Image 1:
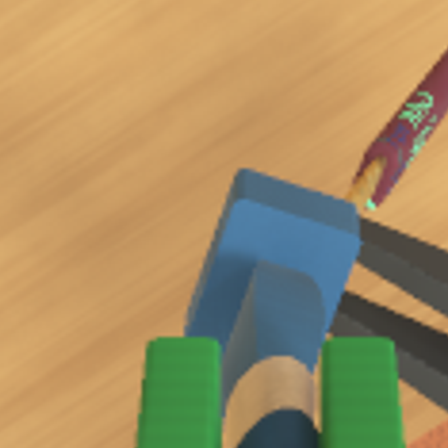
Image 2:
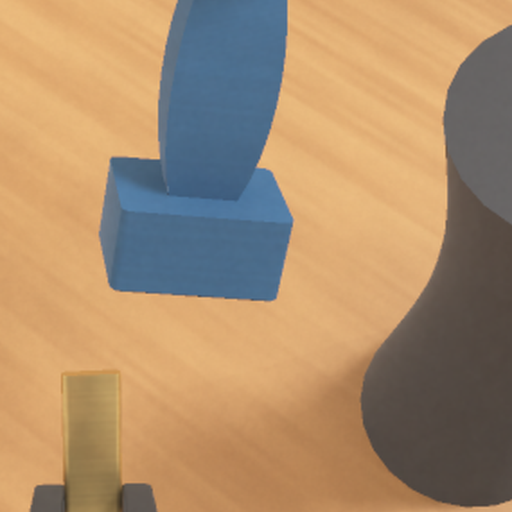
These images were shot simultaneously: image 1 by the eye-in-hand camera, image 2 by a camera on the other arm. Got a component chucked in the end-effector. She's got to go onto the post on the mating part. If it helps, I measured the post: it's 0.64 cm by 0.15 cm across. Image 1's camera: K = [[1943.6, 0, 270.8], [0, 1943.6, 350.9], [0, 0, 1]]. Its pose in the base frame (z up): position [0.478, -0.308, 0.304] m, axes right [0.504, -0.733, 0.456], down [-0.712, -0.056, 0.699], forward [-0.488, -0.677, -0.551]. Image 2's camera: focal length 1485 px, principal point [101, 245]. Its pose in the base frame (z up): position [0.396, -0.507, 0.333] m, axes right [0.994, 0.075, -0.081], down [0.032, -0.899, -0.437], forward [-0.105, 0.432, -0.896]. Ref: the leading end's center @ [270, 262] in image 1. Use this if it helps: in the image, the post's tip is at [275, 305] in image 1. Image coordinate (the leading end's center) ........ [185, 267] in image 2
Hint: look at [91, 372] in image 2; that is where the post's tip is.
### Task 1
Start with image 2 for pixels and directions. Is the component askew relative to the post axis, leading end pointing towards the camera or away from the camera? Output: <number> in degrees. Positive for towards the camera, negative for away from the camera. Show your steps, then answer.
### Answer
If it were straight, the component would be seen about 76° from end-on
It's seen about 62° from end-on
Its tail end leans 76 - 62 = 14° towards the camera, so its leading end points away from the camera
=> -14

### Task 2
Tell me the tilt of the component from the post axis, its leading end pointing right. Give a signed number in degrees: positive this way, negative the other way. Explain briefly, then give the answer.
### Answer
Leading end at [185, 267]
20 mm back along its center line: [217, 93]
If it were straight, that would be at [185, 79]
The difference has a component of 30.0 px right
At about 9.89 px/mm, that's 30.0 / 9.89 = 3.0 mm
Its tail end leans asin(3.0 / 20) = 9° that way, so its leading end points left
=> -9

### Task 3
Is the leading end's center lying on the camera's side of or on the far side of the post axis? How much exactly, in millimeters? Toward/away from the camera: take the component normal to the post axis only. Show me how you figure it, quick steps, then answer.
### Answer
Image 2: leading end at [185, 267], post at [91, 372]
Image 1: leading end at [270, 262], post at [275, 305]
Let g be the gap along the axis, d the offset away from image 2's camera, and s the offset to the right in image 2
s ≈ 10.1 mm
In image 2 it looks 11.0 mm out along the axis: 0.95 g + 0.3 d - 0.01 s = 11.0
In image 1 it looks -3.0 mm across the axis (right is positive): -0.99 d - 0.13 s = -3.0
Solving: g = 11.1 mm, d = 1.7 mm
=> 1.7 mm to the far side

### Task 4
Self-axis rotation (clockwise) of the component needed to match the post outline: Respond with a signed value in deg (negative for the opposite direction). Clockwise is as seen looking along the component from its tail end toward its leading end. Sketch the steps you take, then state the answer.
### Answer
Across its leading end, its midline runs from [103, 261] to [266, 272]
Matched to the post, that would run from [103, 260] to [266, 274]
So it's rolled about 1° counterclockwise
=> +1

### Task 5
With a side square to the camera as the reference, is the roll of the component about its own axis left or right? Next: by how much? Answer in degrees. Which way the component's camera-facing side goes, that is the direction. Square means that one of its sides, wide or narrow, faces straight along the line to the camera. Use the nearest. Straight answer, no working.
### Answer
13 degrees right
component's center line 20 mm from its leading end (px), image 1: [270, 343]
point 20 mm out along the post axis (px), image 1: [216, 383]
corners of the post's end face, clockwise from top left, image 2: [61, 371], [119, 369], [121, 373], [62, 376]
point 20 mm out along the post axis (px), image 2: [88, 188]
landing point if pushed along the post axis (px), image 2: [185, 367]
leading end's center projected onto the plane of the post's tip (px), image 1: [301, 224]

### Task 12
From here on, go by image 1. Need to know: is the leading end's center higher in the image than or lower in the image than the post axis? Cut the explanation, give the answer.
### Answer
higher

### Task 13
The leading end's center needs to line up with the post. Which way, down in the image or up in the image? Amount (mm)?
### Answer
9.8 mm down
